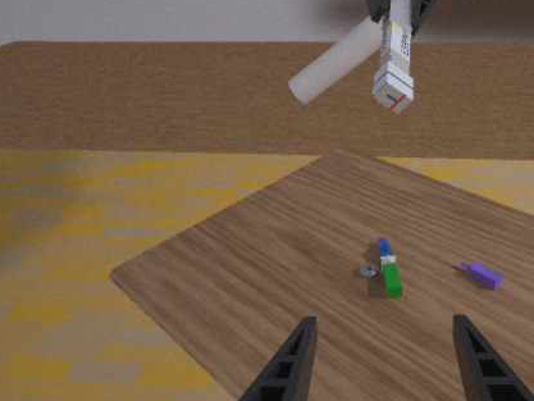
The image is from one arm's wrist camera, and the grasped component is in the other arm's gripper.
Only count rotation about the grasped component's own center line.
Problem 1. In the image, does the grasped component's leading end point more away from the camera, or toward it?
Toward
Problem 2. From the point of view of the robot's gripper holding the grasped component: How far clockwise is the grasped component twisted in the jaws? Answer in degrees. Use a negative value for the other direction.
-11.2
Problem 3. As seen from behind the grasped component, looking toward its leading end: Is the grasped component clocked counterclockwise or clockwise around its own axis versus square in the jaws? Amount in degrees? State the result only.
11.2° counterclockwise
